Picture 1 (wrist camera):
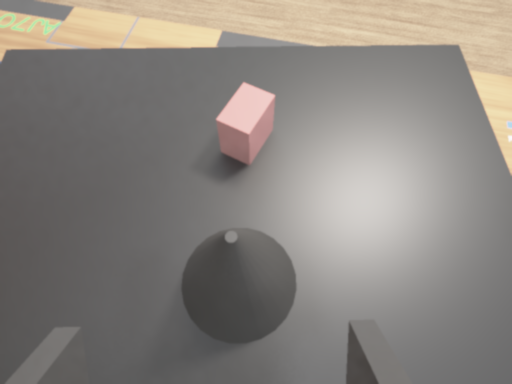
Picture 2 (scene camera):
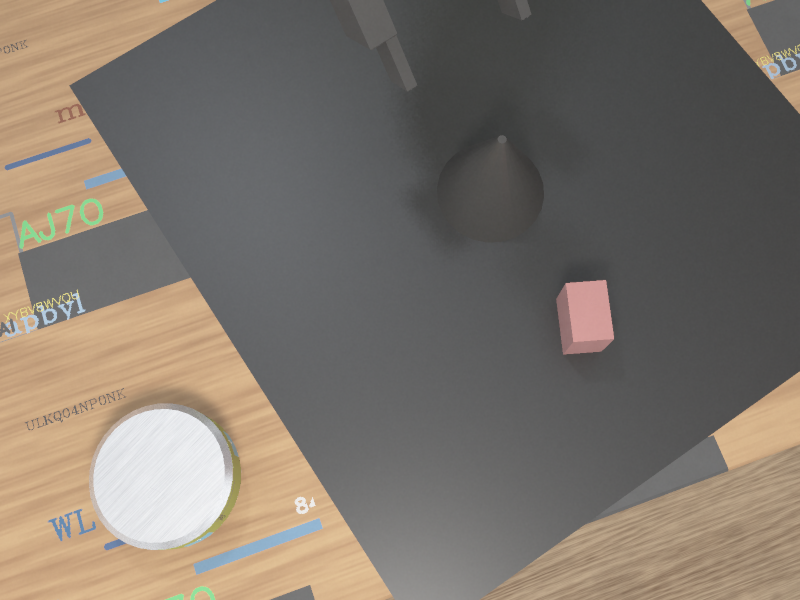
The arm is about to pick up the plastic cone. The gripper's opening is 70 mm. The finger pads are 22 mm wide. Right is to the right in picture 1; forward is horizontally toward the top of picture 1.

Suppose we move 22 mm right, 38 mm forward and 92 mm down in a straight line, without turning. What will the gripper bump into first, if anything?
The plastic cone
